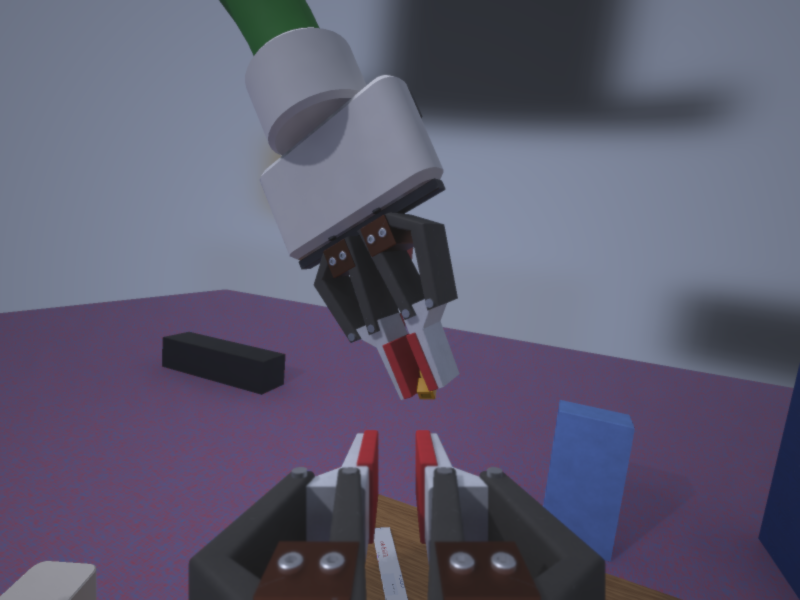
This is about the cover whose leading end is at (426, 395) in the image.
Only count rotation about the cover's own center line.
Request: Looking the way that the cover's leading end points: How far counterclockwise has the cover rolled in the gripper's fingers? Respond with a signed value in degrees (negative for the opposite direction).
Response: 23

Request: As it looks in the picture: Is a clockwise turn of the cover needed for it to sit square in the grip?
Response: No
